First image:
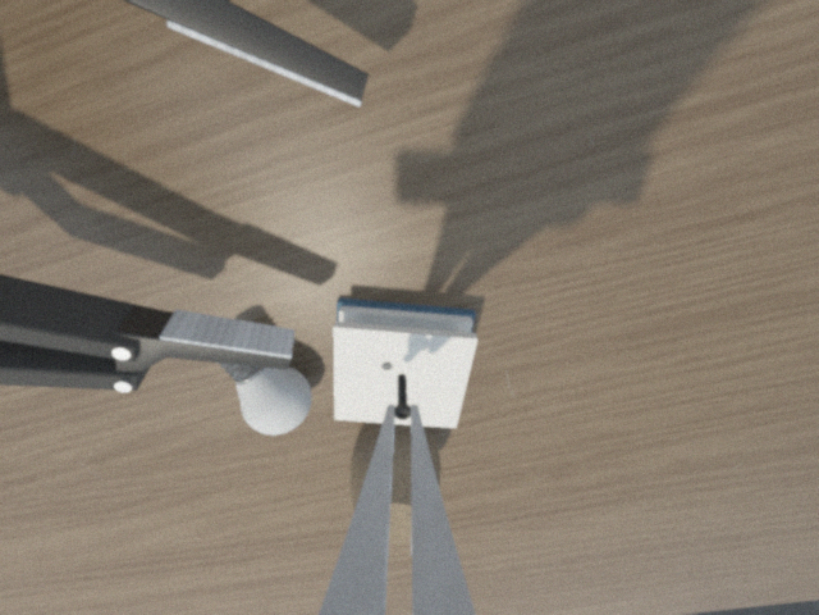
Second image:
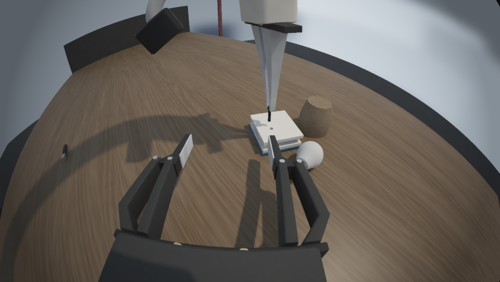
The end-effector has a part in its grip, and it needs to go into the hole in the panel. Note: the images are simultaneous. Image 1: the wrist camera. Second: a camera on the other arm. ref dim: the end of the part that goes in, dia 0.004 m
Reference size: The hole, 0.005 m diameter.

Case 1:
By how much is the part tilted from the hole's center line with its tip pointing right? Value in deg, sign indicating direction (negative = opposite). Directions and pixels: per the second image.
2
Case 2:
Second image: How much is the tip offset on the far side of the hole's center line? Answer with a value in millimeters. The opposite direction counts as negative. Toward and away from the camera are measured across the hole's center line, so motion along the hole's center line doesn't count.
5.4
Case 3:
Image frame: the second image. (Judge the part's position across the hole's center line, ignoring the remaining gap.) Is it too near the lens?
No
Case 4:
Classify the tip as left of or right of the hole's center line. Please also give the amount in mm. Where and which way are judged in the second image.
3.9 mm left
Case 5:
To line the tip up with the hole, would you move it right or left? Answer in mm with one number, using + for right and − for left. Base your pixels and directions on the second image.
3.9
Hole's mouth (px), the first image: [387, 366]
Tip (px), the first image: [401, 376]
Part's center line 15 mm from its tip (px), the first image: [402, 402]
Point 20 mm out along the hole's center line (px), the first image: [384, 399]
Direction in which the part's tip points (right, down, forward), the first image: [-0.04, -0.48, 0.87]
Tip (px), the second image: [269, 121]
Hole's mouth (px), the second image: [271, 128]
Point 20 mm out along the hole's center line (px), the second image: [272, 115]
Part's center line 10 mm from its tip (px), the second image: [269, 114]
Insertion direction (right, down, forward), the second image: [0.00, 0.73, 0.68]
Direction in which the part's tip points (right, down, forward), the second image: [0.03, 0.75, 0.67]
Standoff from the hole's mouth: 7.7 mm
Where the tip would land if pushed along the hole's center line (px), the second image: [268, 125]
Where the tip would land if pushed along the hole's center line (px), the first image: [402, 364]
